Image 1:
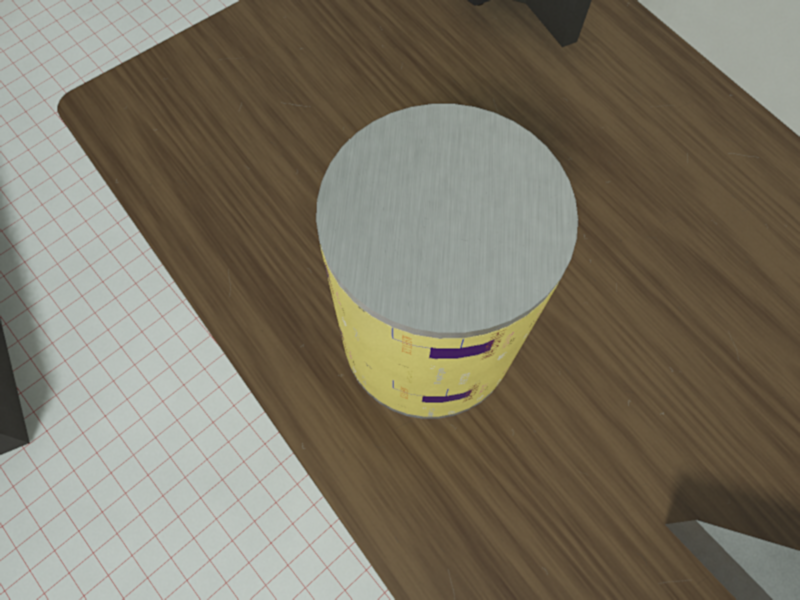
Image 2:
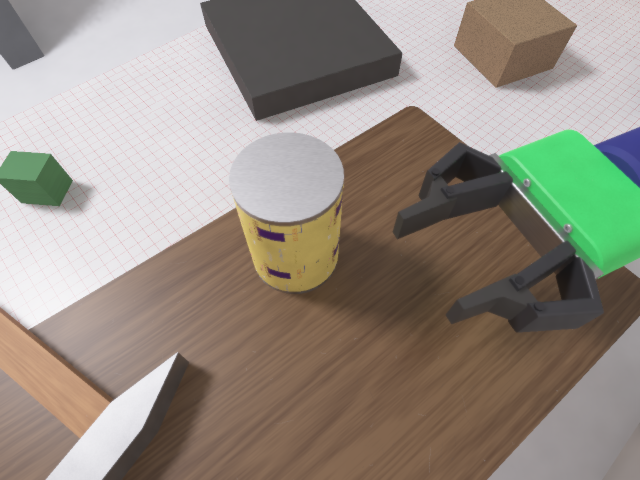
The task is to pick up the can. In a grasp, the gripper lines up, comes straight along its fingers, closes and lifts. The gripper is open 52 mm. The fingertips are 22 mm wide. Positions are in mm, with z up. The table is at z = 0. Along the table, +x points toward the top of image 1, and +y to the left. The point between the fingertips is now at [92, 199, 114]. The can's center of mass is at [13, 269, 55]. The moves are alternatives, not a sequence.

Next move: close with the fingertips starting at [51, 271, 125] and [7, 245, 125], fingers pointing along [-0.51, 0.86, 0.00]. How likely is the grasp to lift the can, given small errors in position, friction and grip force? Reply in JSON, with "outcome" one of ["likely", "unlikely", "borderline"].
{"outcome": "unlikely"}

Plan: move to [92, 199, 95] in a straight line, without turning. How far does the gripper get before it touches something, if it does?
All the way

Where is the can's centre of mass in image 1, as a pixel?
[435, 286]

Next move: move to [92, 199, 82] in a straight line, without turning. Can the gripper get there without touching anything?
Yes.
